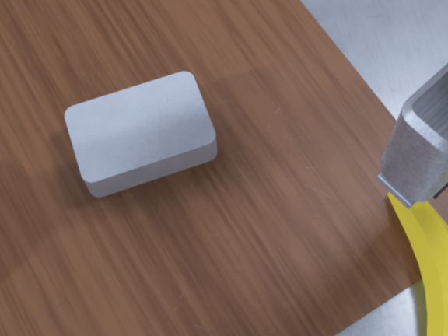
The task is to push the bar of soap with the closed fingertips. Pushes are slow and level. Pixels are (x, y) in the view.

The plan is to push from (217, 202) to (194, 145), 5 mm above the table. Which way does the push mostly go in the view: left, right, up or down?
up

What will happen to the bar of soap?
It slides, and turns counterclockwise by about 20° (seen from above).
